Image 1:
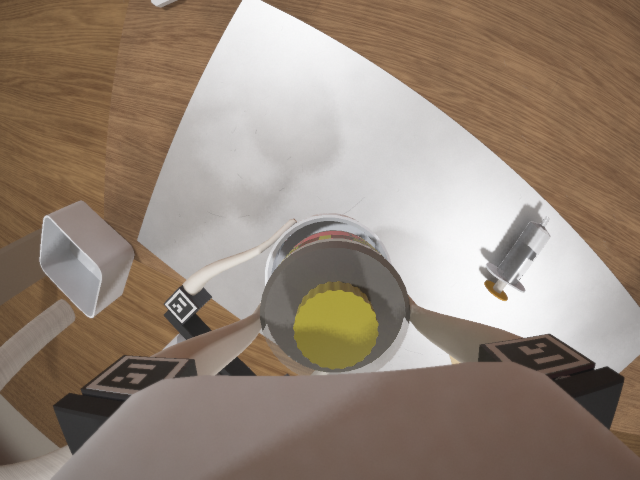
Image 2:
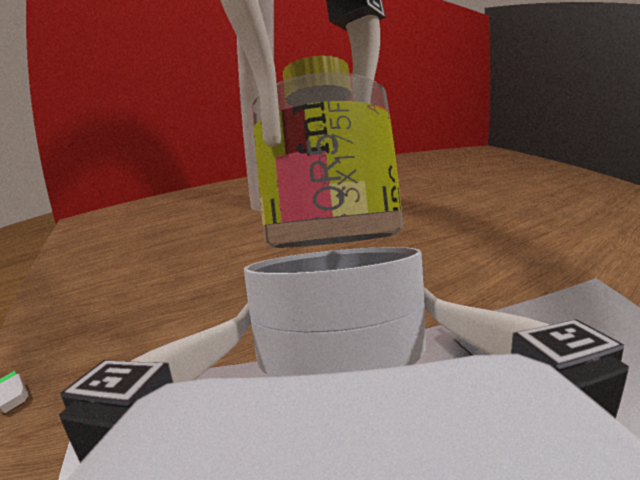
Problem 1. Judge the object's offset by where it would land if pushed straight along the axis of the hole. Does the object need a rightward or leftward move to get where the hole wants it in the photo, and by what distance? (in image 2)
Leftward, 1.5 mm

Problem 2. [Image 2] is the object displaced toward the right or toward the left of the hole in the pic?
toward the right

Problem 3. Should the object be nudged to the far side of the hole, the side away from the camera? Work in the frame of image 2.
No

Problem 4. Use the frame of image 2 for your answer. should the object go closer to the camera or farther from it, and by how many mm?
closer to the camera, 1.7 mm
